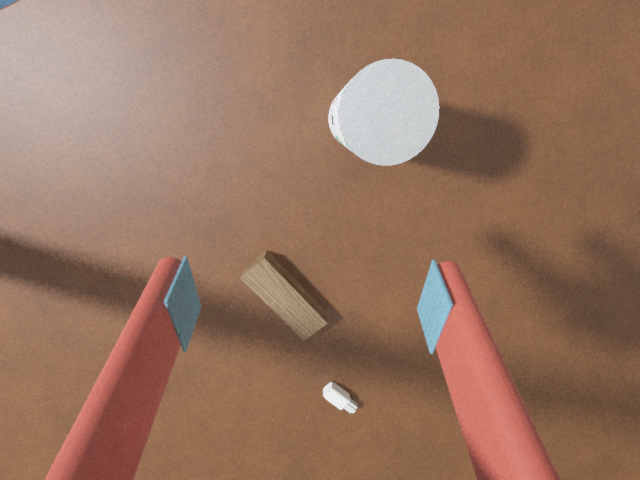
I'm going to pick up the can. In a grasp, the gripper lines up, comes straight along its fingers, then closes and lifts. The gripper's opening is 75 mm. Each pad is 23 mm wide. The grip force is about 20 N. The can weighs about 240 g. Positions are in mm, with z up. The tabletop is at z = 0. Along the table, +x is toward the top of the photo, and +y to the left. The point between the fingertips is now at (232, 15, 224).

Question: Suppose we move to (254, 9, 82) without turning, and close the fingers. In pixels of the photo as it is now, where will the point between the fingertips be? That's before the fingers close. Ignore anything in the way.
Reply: (319, 163)

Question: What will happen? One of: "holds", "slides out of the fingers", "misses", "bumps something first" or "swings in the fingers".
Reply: bumps something first

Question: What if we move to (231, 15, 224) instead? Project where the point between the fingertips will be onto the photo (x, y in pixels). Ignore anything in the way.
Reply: (310, 286)

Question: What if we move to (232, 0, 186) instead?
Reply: (347, 244)
